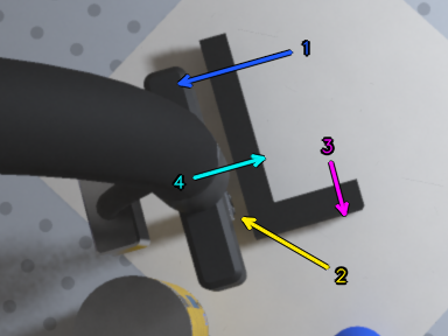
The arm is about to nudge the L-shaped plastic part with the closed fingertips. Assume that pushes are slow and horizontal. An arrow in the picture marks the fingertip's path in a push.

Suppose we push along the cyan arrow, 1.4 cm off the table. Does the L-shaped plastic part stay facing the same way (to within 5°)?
Yes.
